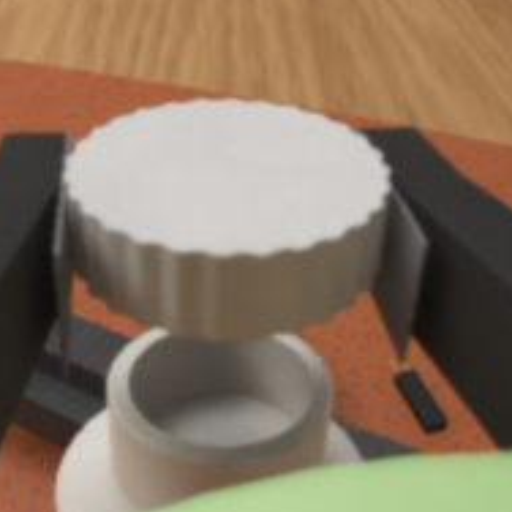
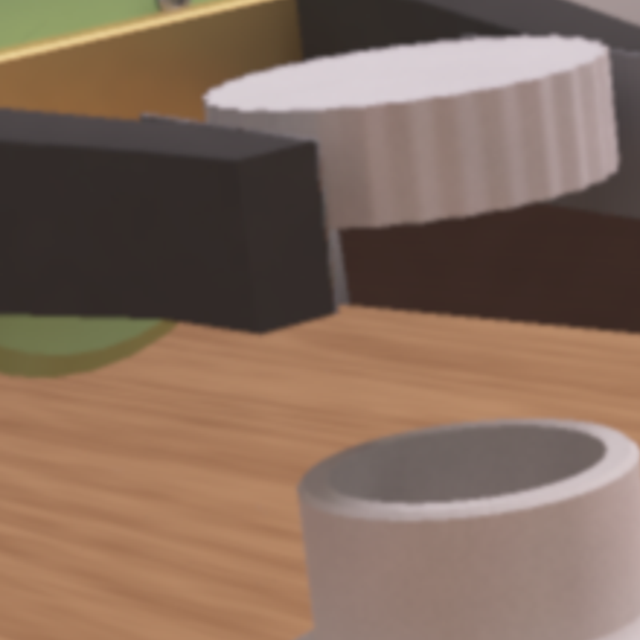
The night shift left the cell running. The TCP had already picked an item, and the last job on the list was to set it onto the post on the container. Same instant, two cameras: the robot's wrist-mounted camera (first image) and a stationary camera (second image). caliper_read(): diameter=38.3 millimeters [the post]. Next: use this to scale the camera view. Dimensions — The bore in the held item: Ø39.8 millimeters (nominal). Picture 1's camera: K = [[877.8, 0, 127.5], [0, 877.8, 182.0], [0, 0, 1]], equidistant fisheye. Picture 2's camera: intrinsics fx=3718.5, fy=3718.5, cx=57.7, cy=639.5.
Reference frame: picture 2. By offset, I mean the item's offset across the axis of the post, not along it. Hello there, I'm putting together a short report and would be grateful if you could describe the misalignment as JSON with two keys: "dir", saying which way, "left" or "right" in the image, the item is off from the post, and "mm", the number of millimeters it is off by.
{"dir": "left", "mm": 2.1}
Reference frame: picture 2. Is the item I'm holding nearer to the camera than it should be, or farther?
It's farther than it should be.
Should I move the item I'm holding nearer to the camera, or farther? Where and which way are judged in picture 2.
I should move it nearer.
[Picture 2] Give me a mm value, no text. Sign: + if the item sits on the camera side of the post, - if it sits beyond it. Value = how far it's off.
-5.2
